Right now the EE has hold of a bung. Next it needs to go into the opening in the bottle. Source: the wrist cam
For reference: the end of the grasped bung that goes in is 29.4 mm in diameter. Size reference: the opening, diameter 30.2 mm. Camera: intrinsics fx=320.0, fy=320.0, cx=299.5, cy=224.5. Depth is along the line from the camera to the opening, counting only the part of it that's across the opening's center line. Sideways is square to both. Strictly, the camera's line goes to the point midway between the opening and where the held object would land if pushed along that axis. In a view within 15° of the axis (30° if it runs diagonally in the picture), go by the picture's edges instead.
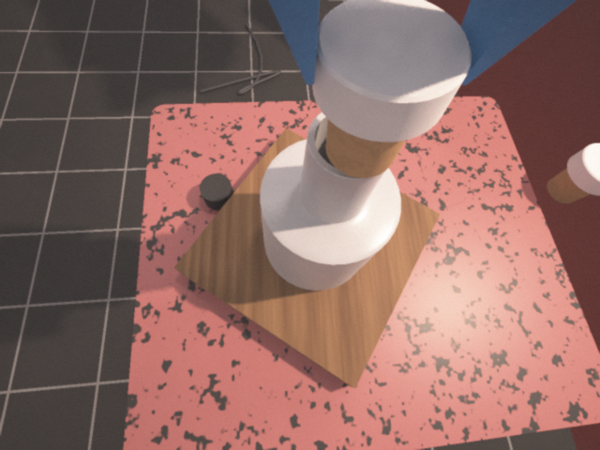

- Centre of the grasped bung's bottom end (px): (360, 148)
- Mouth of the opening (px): (351, 140)
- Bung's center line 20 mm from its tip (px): (371, 111)
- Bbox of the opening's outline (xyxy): [314, 110, 388, 172]
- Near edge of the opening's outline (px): (339, 169)
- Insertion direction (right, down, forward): [-0.07, 0.37, 0.93]
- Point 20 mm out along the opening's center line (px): (364, 104)
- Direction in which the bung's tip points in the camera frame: [-0.02, 0.40, 0.92]
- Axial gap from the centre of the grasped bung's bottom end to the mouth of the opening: 2 mm
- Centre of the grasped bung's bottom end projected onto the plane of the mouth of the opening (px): (359, 151)
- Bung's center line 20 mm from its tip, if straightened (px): (375, 113)
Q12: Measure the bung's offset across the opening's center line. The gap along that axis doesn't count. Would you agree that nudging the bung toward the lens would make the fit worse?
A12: Yes
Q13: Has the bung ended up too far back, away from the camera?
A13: No
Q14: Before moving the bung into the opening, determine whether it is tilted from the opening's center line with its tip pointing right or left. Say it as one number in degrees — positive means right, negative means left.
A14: 4
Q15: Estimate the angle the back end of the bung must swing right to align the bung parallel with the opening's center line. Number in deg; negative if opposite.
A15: 4
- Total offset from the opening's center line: 6 mm
